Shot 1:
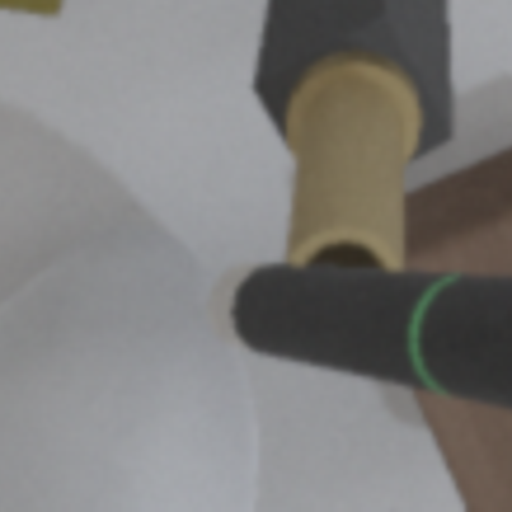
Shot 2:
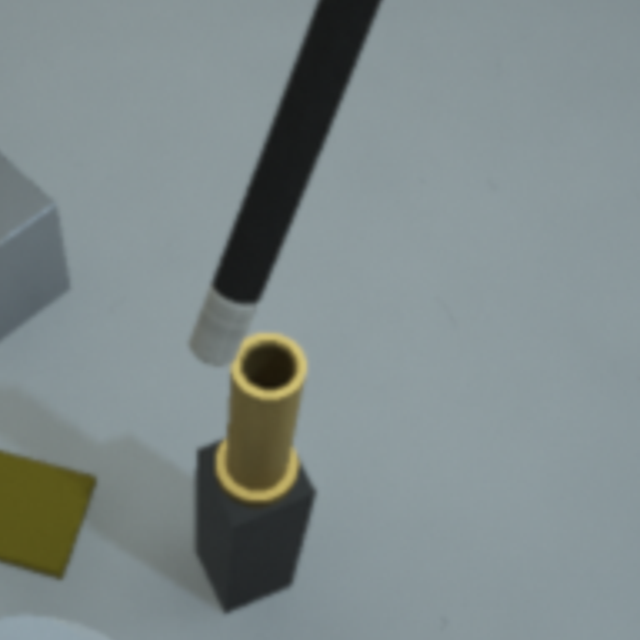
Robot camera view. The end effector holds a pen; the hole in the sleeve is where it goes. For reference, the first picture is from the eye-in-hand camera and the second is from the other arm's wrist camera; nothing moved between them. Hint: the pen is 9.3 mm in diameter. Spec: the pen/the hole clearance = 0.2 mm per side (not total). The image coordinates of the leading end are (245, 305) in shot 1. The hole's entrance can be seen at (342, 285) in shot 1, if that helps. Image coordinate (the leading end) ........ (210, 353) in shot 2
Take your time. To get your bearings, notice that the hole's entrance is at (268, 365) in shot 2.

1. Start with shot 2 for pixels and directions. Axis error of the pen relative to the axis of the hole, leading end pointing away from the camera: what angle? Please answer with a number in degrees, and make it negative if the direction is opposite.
-25.5

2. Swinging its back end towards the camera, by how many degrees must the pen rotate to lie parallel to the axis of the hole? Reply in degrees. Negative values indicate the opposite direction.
25.5

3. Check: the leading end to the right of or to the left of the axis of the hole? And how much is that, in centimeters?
left, 1.09 cm

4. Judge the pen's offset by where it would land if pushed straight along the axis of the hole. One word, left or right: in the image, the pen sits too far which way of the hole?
left
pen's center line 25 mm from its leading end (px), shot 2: (255, 241)
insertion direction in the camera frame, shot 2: [0.05, 0.49, 0.87]
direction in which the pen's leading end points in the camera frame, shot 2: [-0.27, 0.77, 0.58]
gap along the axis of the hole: 0.30 cm
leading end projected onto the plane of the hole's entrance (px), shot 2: (210, 361)
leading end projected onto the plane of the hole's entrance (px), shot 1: (247, 292)

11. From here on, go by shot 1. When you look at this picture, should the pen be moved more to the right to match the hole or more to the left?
right
